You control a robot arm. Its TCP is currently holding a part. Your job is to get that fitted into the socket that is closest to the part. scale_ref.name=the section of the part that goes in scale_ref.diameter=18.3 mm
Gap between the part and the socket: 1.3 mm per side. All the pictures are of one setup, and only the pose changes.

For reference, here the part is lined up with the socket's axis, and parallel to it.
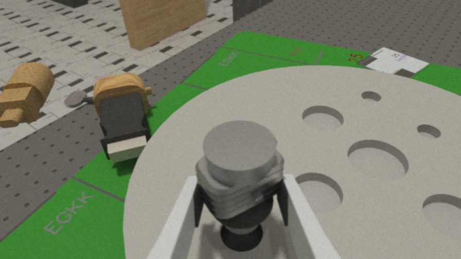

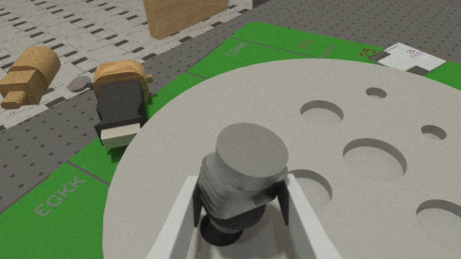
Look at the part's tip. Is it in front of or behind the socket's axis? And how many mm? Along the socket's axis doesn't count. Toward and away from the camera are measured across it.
behind, 1.4 mm
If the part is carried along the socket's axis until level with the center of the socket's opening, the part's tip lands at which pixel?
[228, 223]

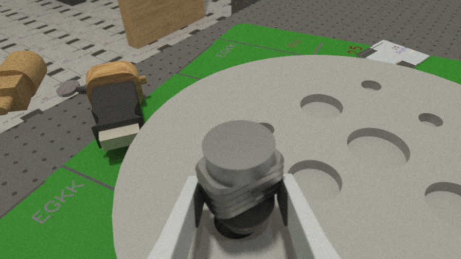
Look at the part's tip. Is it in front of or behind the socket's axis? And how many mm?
0.0 mm
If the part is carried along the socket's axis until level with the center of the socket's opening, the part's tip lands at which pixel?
[243, 219]

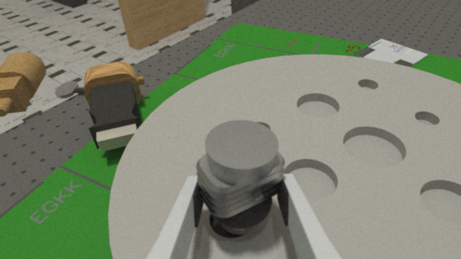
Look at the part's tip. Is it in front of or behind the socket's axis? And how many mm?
in front, 0.9 mm
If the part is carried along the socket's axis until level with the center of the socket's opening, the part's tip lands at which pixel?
[238, 219]

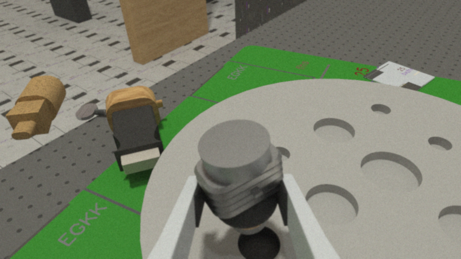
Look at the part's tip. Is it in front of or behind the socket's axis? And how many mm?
behind, 1.9 mm
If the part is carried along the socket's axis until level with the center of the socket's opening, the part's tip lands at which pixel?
[249, 239]

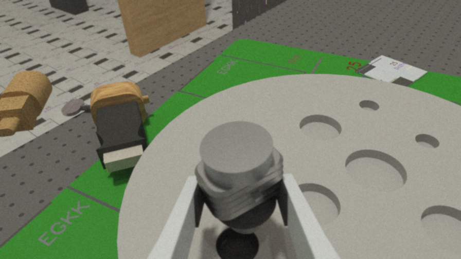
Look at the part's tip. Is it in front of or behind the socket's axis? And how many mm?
behind, 5.5 mm
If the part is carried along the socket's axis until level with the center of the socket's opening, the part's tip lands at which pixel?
[246, 234]

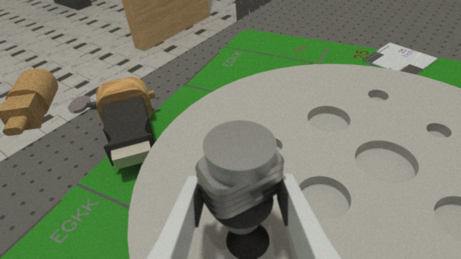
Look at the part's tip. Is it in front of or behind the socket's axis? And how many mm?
behind, 4.5 mm
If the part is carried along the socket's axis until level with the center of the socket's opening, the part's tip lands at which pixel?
[242, 231]

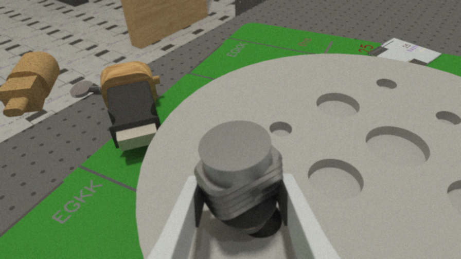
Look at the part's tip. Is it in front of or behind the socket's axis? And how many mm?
in front, 1.0 mm
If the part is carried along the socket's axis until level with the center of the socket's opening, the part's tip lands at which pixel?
[247, 219]
